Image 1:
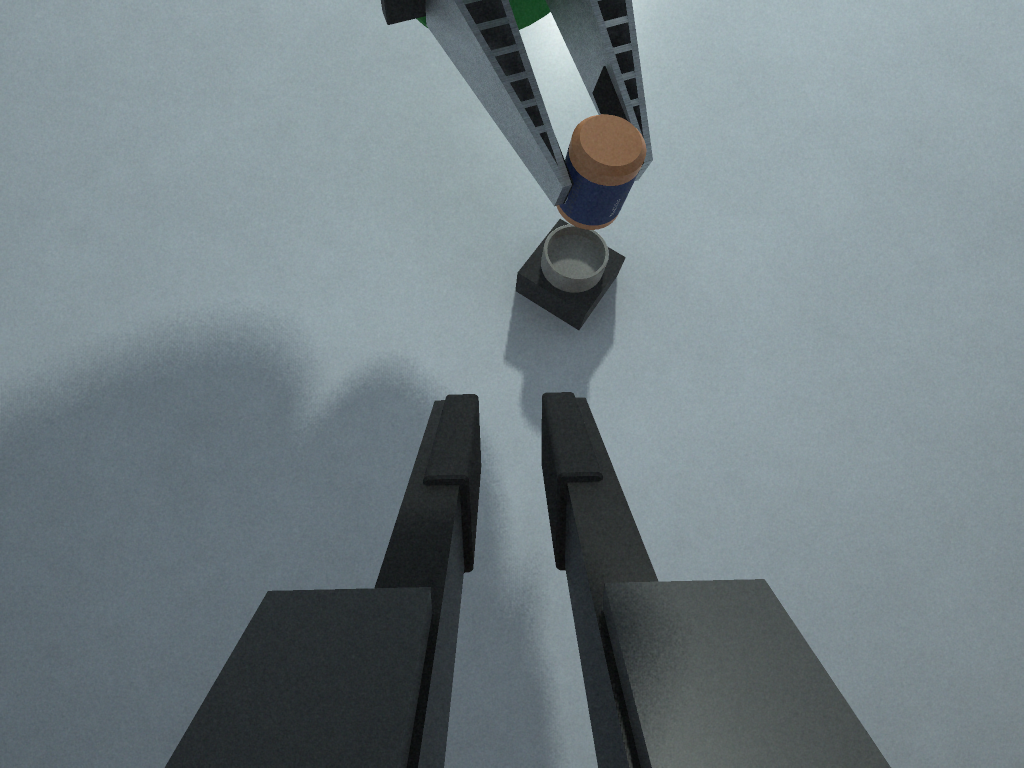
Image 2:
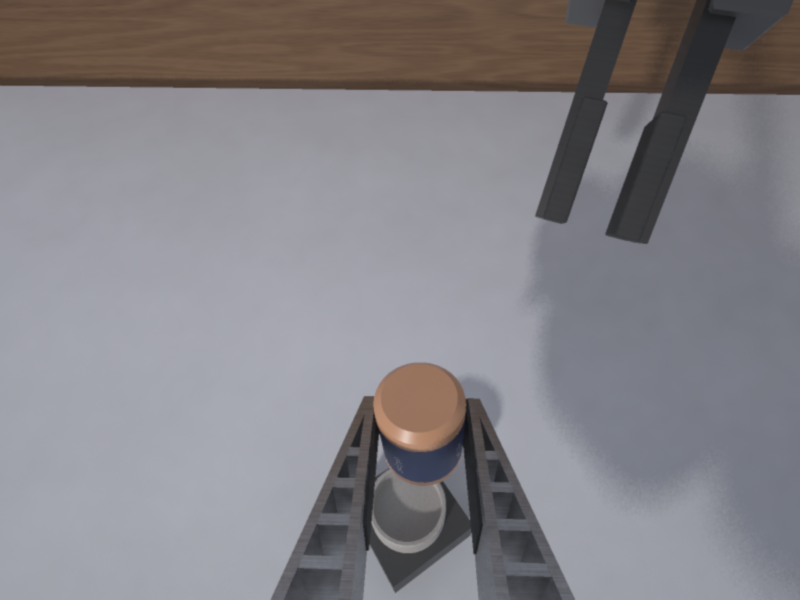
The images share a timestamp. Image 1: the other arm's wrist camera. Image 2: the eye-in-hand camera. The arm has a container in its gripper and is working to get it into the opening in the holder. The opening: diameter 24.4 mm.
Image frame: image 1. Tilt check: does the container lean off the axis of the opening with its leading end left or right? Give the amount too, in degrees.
left, 3°

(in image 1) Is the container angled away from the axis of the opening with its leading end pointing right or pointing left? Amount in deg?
left, 3°

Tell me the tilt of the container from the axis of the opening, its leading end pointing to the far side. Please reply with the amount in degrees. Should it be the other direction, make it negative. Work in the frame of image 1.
+1

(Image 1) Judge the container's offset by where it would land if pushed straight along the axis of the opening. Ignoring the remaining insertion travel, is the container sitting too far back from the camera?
No.

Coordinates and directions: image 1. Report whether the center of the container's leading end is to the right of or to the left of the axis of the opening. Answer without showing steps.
left

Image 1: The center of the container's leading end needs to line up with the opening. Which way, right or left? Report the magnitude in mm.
right, 1.2 mm
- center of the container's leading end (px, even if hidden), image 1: (586, 205)
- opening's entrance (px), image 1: (576, 251)
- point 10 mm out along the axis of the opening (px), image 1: (580, 236)
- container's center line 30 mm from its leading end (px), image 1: (611, 139)
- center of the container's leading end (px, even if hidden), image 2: (423, 448)
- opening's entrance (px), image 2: (407, 503)
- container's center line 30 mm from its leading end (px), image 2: (418, 396)
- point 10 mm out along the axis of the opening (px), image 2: (406, 494)
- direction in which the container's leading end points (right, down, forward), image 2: [0.07, 0.67, 0.74]
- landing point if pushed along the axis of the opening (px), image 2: (422, 488)
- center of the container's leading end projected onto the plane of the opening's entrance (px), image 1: (569, 264)
